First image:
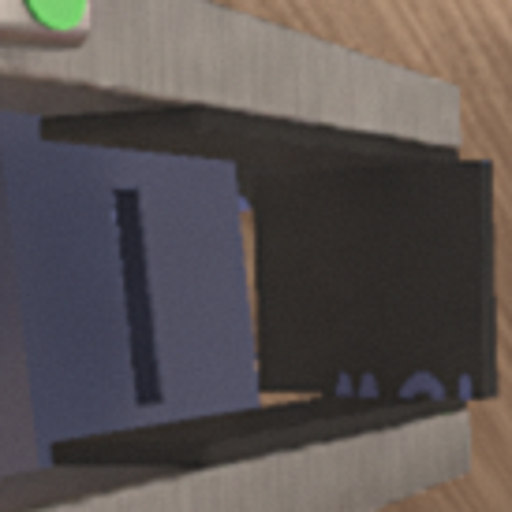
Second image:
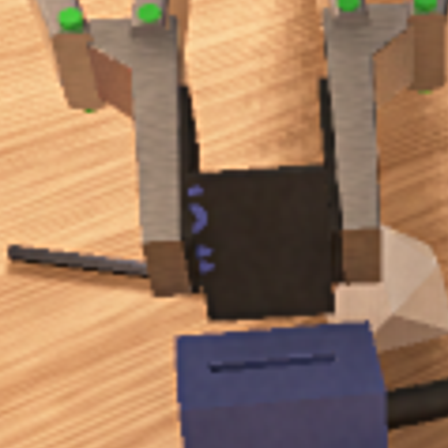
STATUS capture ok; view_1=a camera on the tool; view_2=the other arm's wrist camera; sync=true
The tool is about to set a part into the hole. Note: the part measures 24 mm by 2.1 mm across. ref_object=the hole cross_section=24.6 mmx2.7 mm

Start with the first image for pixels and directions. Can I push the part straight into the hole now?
No. Swing the part's tail end 2° up in the image and 6° towards the camera, pivoting on its leading end. Roll it 4° counterclockwise, as seen from its tail end. Move the part 5.6 mm towards the camera. Then push it straight in.
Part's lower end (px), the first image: x=261, y=284
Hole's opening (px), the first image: x=138, y=296
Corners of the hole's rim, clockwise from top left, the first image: x=113, y=188, x=137, y=187, x=162, y=401, x=138, y=405
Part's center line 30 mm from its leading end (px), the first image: x=474, y=279
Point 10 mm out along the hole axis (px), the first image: x=189, y=292
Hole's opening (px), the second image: x=273, y=362
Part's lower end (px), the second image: x=272, y=315
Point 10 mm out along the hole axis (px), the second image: x=270, y=319
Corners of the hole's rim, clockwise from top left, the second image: x=210, y=363, x=333, y=353, x=335, y=361, x=211, y=371
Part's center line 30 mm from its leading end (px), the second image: x=256, y=180
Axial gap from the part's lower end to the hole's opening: 14.5 mm
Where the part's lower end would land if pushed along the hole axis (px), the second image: x=276, y=378
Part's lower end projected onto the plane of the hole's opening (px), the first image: x=185, y=289
